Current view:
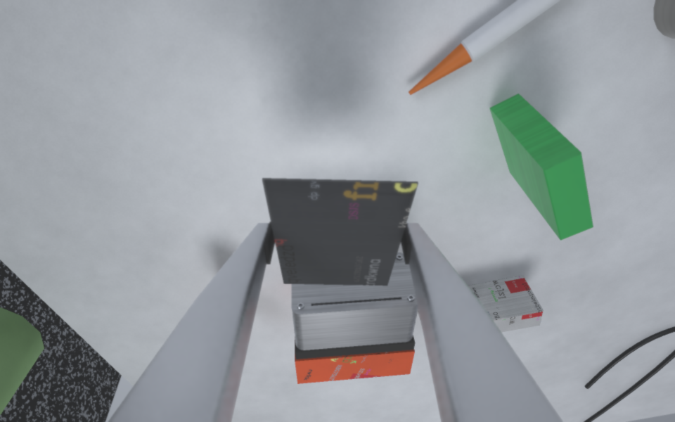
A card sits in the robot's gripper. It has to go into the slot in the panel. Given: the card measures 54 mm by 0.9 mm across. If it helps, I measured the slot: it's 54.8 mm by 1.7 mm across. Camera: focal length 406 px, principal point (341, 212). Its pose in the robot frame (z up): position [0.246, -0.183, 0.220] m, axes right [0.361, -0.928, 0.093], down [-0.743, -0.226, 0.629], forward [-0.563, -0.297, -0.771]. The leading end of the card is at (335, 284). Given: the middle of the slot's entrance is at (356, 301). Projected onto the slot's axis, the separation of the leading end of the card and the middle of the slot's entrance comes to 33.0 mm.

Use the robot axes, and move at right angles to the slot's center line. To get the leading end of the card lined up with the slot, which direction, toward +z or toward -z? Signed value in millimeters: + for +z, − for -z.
-13.9

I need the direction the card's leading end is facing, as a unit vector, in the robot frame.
[-0.89, -0.34, -0.29]

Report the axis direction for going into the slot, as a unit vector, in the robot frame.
[-0.93, -0.36, 0.00]

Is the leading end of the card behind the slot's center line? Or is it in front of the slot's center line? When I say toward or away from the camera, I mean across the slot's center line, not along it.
In front

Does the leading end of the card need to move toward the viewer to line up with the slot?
No

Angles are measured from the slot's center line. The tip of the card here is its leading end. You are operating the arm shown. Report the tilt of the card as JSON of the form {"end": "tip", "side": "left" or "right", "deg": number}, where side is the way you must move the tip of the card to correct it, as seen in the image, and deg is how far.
{"end": "tip", "side": "right", "deg": 2}

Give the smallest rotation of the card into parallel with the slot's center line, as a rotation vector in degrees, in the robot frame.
[-6, 15, 0]

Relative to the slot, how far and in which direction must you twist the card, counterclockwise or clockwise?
Twist it 5° counterclockwise.

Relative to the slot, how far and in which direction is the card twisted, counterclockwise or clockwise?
It's twisted 5° clockwise.

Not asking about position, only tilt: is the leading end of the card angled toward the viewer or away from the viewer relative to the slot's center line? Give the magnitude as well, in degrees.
Away, 16°

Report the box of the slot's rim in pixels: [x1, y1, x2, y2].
[312, 297, 400, 305]

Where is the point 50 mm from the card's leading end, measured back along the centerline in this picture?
(338, 234)

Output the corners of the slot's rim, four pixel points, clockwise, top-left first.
(312, 303), (400, 297), (400, 299), (312, 305)

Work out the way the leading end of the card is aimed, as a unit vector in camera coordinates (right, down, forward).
[-0.03, 0.56, 0.83]

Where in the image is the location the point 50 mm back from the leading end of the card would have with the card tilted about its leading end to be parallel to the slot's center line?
(335, 209)

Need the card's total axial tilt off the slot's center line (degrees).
17°
